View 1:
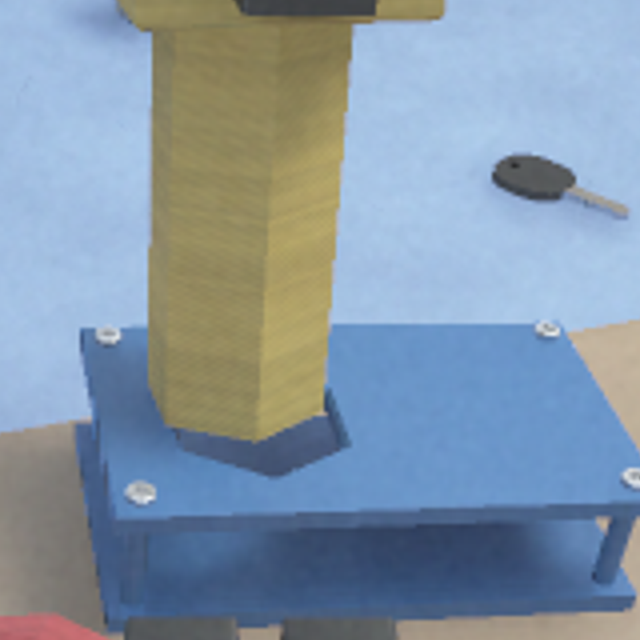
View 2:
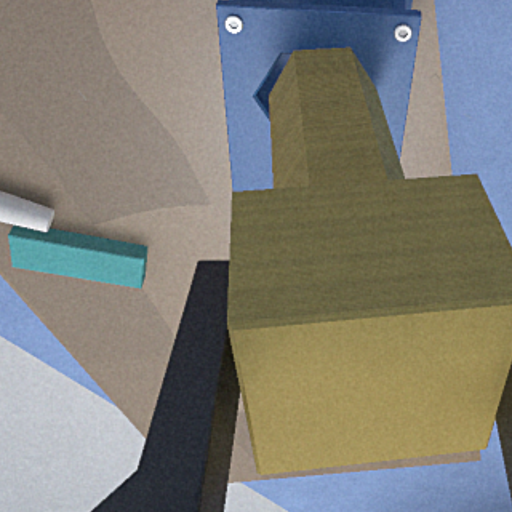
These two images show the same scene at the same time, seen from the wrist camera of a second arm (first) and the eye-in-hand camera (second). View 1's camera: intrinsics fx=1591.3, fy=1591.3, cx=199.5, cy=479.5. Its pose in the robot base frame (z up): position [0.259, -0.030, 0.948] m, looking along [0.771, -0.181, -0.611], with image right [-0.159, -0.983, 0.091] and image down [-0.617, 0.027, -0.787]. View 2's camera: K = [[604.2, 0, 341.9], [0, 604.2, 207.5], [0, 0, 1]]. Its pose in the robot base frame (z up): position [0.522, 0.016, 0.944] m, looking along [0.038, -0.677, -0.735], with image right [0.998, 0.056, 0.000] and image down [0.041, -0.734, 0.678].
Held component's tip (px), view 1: (233, 396)
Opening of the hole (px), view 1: (257, 417)
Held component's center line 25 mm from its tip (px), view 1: (238, 285)
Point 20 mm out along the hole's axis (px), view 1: (268, 335)
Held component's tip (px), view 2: (323, 92)
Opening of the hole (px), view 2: (310, 99)
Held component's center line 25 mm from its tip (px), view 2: (330, 132)
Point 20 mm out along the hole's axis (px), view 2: (307, 132)
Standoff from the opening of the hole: 2 mm
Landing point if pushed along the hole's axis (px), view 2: (323, 89)
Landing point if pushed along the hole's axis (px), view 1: (232, 405)
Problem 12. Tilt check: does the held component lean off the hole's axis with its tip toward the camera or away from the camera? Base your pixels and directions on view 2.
Away
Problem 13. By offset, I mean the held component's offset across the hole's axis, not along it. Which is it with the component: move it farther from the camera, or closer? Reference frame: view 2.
Move it farther from the camera, 4 mm.
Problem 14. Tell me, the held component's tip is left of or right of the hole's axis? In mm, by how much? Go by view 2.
Right, 4 mm
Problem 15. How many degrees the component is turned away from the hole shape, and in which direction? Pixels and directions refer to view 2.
3.2° counterclockwise
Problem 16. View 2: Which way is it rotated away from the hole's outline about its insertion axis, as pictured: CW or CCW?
CCW
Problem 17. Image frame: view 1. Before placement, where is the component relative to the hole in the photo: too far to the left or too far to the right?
It's too far to the left.
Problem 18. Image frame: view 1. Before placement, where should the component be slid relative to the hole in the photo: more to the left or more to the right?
It should be slid more to the right.
